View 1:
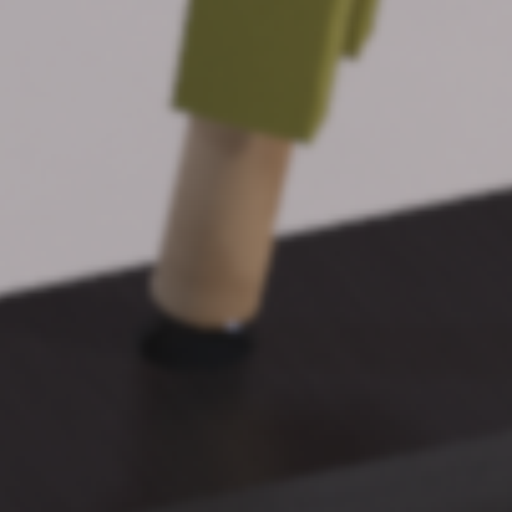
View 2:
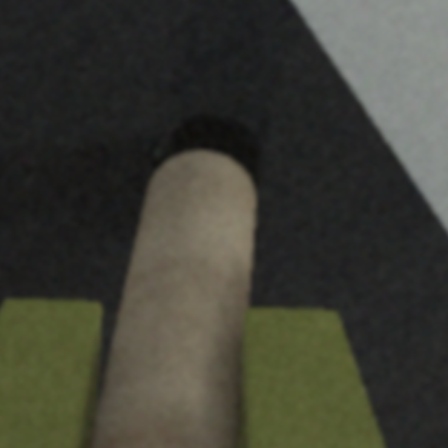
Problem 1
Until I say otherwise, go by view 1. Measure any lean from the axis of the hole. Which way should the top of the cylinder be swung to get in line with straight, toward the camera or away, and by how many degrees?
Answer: Away from the camera, 6°
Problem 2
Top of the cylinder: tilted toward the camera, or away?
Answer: Toward
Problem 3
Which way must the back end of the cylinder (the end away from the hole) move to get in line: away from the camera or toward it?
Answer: Away from the camera
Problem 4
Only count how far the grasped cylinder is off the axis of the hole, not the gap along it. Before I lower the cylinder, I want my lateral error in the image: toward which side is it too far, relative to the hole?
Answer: The right.
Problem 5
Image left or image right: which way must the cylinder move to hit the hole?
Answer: Image left
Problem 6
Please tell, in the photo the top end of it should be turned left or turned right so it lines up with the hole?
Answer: left
